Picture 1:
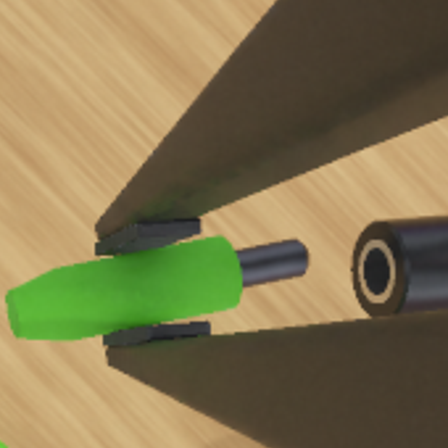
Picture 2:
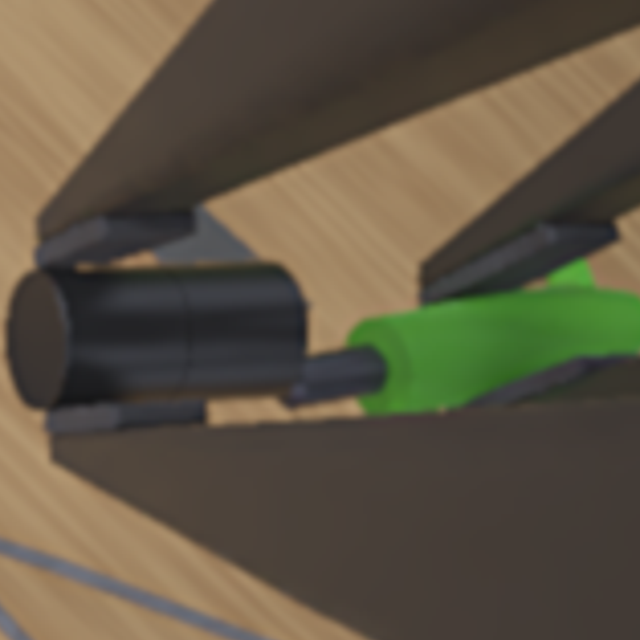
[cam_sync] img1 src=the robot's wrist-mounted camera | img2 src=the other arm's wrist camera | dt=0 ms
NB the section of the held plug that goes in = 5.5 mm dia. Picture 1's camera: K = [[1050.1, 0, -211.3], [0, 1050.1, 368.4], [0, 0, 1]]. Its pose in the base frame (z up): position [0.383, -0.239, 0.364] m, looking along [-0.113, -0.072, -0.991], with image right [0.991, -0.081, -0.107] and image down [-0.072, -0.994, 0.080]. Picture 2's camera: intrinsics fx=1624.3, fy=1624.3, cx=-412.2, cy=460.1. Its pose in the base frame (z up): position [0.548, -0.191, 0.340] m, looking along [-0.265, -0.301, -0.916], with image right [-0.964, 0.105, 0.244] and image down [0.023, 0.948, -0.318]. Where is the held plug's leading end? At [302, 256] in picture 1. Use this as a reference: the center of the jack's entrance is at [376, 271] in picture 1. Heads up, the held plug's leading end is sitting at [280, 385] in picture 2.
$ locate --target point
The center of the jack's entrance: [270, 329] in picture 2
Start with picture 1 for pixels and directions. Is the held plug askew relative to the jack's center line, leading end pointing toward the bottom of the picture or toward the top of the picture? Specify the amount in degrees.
Up, 7°
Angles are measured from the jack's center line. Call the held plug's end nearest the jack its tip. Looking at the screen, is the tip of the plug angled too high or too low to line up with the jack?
Too high
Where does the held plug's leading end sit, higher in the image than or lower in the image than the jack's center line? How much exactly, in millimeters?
Higher, 2.8 mm
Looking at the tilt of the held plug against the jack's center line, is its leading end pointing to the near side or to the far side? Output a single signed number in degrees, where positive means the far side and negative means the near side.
0
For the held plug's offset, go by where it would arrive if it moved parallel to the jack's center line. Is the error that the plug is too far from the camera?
Yes
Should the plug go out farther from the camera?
No
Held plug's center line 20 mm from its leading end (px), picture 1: [160, 284]
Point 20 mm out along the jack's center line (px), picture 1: [223, 283]
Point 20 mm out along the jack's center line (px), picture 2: [459, 320]
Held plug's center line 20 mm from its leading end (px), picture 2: [453, 354]
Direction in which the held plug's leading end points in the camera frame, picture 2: [-0.97, 0.17, -0.19]
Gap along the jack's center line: 5.4 mm
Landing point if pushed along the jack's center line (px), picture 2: [230, 388]
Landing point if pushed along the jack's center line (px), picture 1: [341, 253]
